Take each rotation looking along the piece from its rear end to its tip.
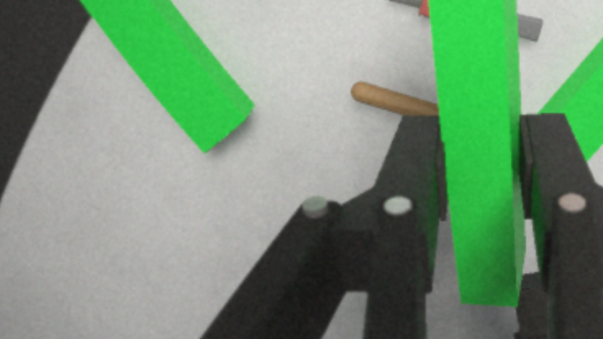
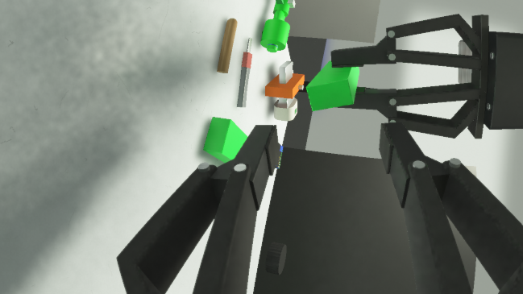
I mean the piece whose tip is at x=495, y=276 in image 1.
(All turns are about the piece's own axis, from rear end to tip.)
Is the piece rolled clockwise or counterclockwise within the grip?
Clockwise
